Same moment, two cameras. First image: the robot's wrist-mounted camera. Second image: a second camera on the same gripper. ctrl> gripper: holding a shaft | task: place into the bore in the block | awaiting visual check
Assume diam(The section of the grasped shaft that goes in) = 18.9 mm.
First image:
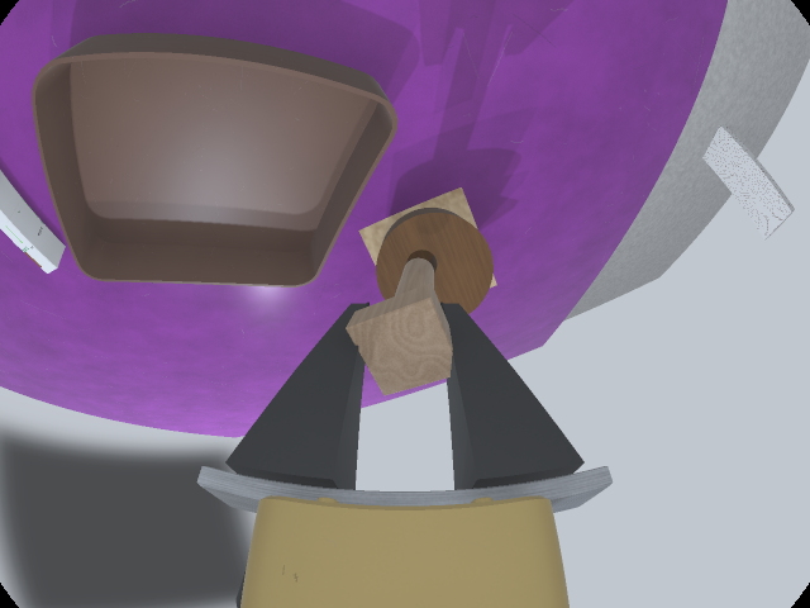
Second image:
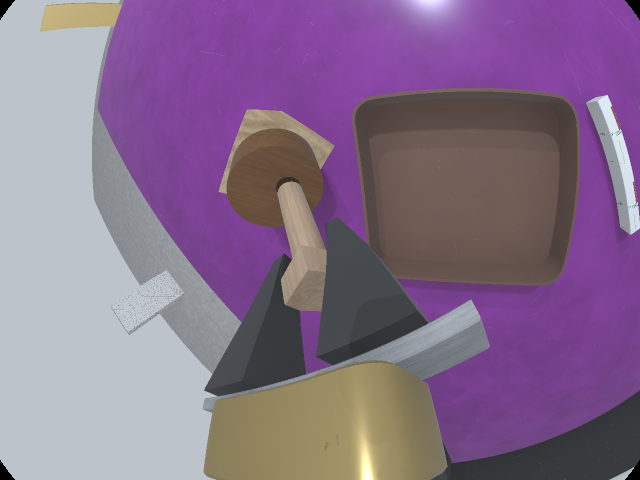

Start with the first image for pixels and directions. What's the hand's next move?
Swing the shaft's back end 5° to the right, pivoting on its tip. Move the shaft 2.8 mm to the right and 1.5 mm toward the viewer. Then slide it straight in.
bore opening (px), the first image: (421,264)
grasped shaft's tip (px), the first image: (418,272)
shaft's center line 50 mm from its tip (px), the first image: (413,304)
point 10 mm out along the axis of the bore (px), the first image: (422,269)
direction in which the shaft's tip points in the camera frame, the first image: [0.09, -0.39, 0.92]
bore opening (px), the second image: (288,187)
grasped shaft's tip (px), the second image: (290,192)
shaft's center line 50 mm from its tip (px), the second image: (303,236)
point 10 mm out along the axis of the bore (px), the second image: (289,194)
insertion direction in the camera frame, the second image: [-0.19, -0.72, 0.67]
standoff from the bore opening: 11.7 mm
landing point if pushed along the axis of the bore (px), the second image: (288,184)
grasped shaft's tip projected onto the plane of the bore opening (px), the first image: (418,267)
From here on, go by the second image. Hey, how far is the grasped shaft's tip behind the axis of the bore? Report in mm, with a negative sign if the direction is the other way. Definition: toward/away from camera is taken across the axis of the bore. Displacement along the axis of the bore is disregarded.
-3.0
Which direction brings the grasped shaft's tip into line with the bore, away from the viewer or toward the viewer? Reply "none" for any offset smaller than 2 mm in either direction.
away
